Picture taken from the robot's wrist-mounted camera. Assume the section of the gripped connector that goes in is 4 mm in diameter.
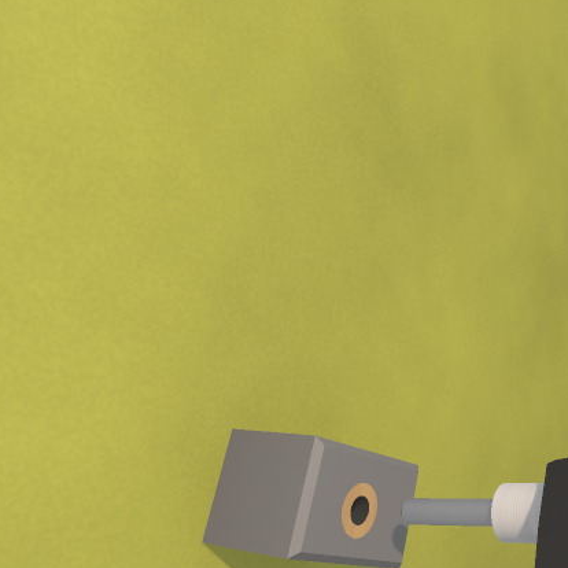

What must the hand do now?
Swing the gripped connector's rear end 6 degrees toward the bottom of the picture, pivoting on its tip. Move the gripped connector 0.8 mm toward the bottom of the picture and 3.0 mm to the near side. Then guide it straight in.
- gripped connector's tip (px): [406, 511]
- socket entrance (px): [359, 510]
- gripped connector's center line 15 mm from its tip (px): [488, 512]
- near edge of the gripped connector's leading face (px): [401, 510]
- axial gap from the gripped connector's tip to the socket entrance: 6.9 mm
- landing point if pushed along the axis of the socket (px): [372, 506]
